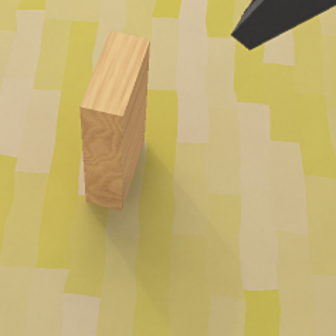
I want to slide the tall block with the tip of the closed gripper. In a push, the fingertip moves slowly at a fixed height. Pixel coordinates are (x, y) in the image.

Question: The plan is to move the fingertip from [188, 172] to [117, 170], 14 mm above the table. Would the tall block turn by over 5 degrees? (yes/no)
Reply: yes
